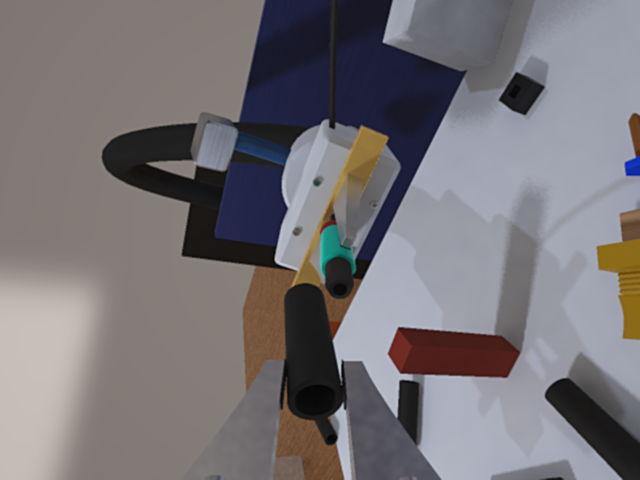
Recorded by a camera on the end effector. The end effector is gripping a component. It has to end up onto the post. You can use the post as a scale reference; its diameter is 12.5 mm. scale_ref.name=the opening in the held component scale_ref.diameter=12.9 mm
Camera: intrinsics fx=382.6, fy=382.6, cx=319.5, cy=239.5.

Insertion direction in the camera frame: [0.00, -0.44, 0.90]
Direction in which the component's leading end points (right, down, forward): [-0.10, -0.44, 0.89]
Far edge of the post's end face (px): x=340, y=299
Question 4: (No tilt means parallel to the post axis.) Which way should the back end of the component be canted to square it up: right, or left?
It should be canted left.
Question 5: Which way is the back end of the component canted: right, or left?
It's canted right.
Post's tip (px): x=340, y=289
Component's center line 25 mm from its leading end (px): x=308, y=340
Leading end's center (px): x=304, y=299
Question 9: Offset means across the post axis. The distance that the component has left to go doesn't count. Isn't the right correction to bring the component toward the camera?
Yes
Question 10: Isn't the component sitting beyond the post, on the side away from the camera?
Yes
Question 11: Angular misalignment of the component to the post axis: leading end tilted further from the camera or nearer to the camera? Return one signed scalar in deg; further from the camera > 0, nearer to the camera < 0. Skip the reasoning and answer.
0
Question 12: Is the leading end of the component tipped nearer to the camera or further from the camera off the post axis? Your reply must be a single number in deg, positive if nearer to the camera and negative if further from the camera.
0
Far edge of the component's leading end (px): x=304, y=316
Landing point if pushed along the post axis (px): x=304, y=295
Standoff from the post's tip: 3 mm
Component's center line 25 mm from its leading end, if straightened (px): x=302, y=340
